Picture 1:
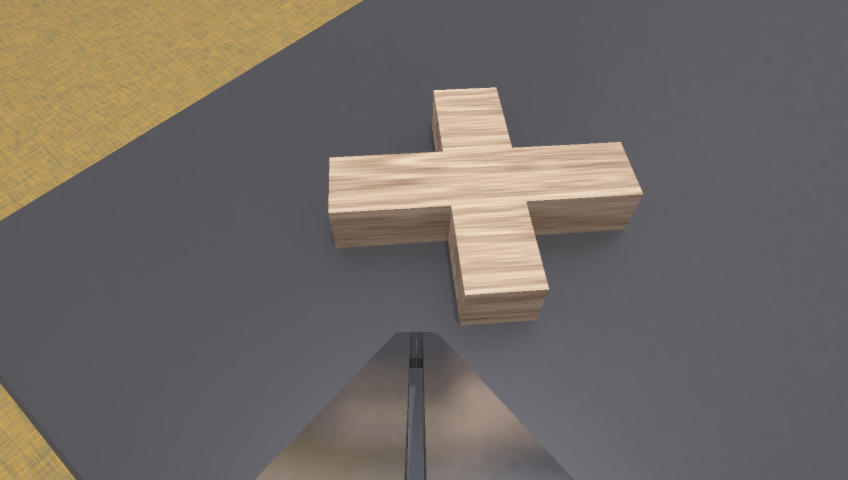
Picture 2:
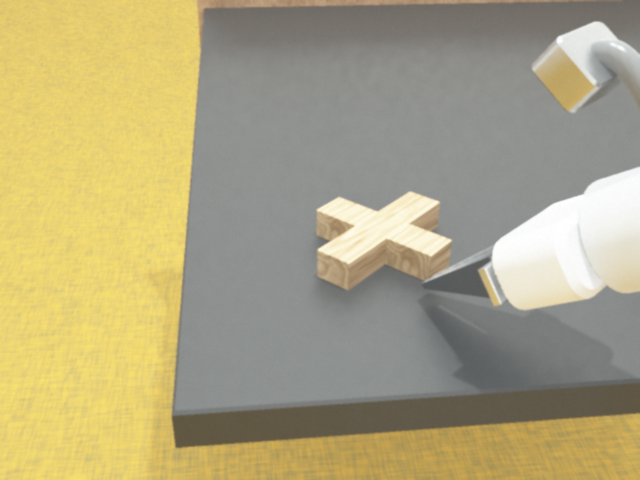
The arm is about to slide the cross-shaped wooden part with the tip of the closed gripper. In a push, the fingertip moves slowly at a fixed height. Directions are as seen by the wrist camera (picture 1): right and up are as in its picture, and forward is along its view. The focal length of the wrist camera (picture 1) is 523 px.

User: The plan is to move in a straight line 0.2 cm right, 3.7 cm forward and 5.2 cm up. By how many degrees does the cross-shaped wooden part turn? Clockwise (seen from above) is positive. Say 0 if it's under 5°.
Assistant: 8

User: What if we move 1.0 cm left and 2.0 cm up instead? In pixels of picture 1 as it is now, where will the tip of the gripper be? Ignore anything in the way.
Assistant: (386, 277)

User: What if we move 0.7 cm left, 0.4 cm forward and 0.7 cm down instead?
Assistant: (396, 355)

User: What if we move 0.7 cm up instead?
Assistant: (416, 315)

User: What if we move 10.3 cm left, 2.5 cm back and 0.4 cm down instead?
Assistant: (59, 367)
